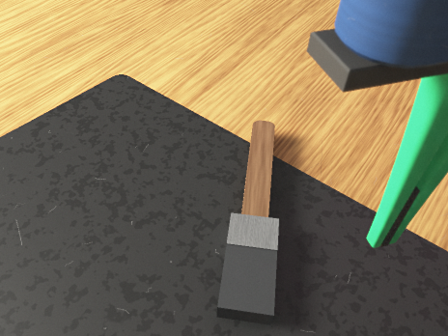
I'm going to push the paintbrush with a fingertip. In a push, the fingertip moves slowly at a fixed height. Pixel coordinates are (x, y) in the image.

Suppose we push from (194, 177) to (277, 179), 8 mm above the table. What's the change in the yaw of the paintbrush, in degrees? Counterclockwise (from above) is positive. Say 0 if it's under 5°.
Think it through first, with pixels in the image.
In the image, it goes mostly right.
The center of mass is at (254, 215).
The push's line passes above the center of mass.
Pushing right, above the center of mass, turns it clockwise.
Answer: -19
